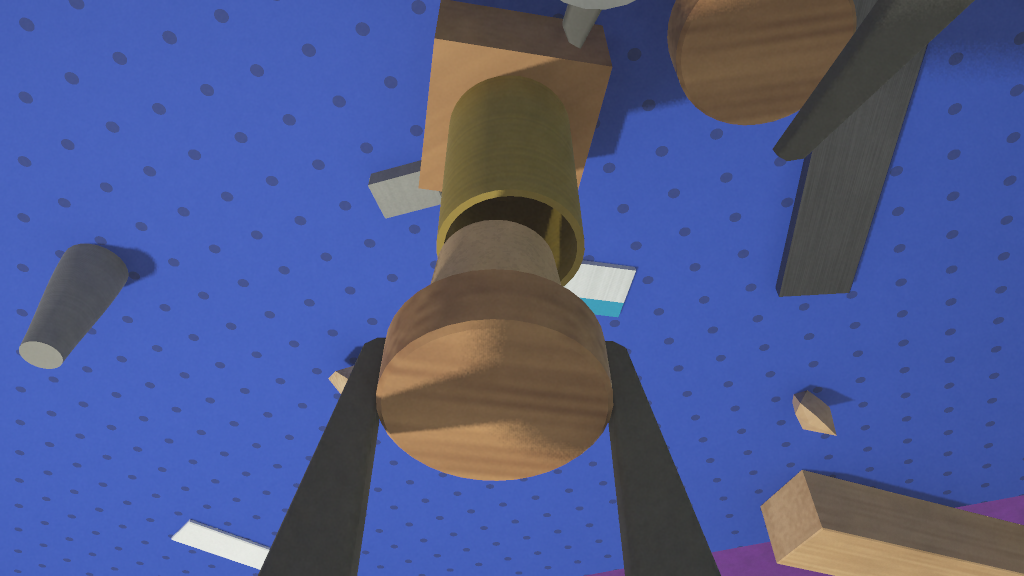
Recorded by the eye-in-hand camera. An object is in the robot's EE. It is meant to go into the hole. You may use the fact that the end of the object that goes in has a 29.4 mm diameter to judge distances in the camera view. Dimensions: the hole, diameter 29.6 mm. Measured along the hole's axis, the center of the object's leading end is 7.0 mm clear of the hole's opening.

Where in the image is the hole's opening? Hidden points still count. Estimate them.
(510, 250)

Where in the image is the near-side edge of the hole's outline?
(511, 196)

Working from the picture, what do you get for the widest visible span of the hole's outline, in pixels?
133

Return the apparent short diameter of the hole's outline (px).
102

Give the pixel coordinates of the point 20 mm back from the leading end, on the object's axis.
(495, 332)

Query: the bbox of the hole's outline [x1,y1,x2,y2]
[444, 196, 576, 299]

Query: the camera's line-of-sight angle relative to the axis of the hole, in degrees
40

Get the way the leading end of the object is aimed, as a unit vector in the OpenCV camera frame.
[-0.01, -0.63, 0.78]

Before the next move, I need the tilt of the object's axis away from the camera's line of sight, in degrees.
38

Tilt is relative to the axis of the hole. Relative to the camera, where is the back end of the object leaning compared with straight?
Toward the camera

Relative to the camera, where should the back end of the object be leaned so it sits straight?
Away from the camera

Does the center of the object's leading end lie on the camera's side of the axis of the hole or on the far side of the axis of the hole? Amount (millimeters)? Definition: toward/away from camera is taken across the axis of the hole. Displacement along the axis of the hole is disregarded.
1 mm to the camera's side

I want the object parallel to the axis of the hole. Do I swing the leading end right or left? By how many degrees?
0°
